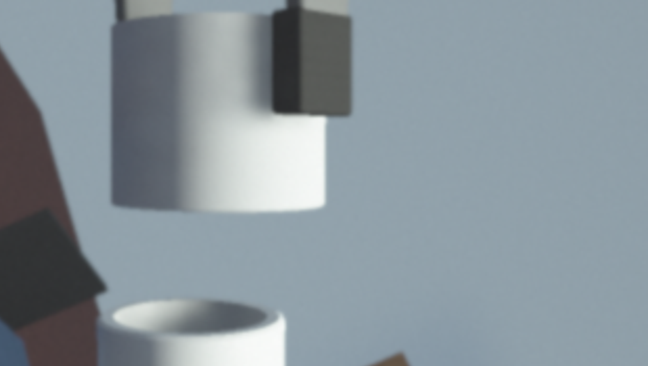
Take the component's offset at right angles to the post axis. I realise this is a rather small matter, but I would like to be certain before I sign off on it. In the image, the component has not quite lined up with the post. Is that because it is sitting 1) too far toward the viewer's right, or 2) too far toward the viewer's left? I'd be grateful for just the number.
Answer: 1
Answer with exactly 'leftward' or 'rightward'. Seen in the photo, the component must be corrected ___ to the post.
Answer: leftward
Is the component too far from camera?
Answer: Yes
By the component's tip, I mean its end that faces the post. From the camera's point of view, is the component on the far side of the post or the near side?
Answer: The far side
